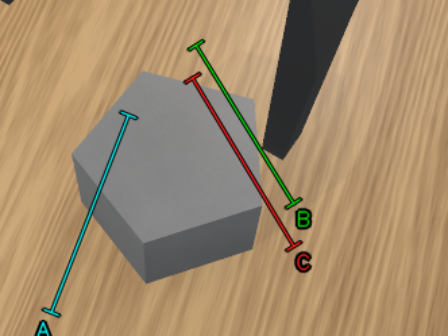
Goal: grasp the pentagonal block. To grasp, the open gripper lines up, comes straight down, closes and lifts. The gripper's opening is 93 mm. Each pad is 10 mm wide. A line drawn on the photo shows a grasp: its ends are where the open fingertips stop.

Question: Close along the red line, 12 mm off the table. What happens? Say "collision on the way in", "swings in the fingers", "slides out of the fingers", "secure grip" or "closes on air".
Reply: slides out of the fingers
